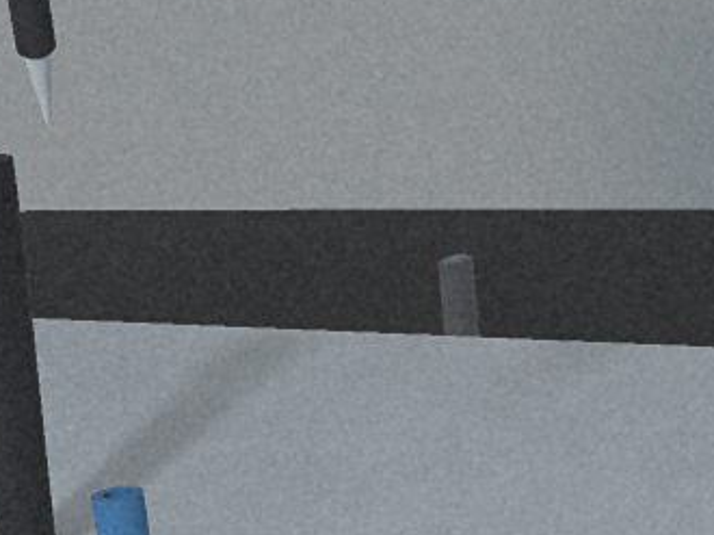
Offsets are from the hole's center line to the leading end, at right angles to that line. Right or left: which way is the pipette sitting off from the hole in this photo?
left
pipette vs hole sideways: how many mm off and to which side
2.6 mm, left
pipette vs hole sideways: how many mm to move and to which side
2.6 mm, right
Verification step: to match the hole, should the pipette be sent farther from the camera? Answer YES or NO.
YES
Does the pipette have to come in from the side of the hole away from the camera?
No
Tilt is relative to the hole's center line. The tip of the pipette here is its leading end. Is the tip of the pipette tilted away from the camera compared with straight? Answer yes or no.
yes
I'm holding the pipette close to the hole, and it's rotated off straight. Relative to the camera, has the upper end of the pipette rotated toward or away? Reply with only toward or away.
toward
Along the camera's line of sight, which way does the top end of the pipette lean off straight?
Toward the camera
